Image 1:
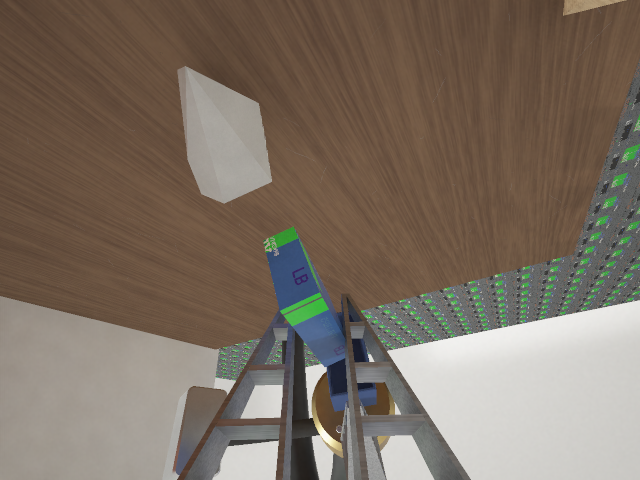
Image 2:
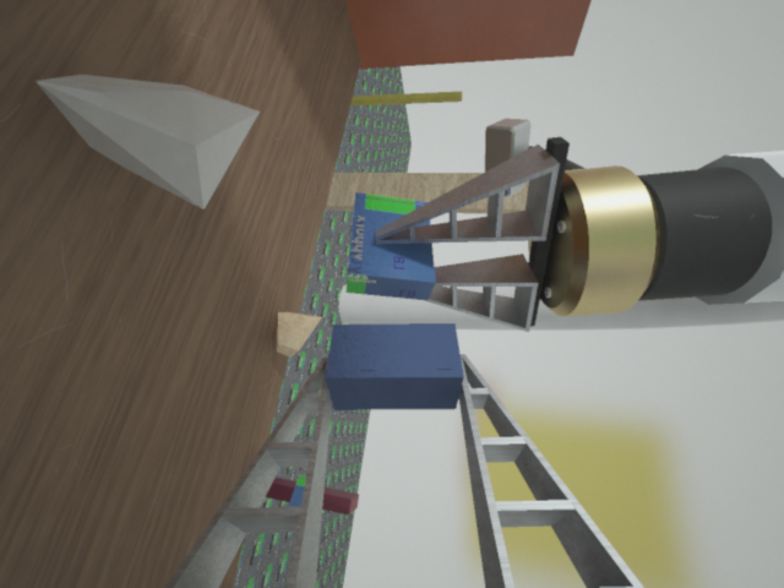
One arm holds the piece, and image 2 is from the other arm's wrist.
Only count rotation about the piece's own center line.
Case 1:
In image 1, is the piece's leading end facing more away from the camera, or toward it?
Away

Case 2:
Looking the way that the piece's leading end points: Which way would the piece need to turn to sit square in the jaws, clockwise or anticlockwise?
Clockwise

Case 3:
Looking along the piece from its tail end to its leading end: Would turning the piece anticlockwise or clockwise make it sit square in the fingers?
Clockwise
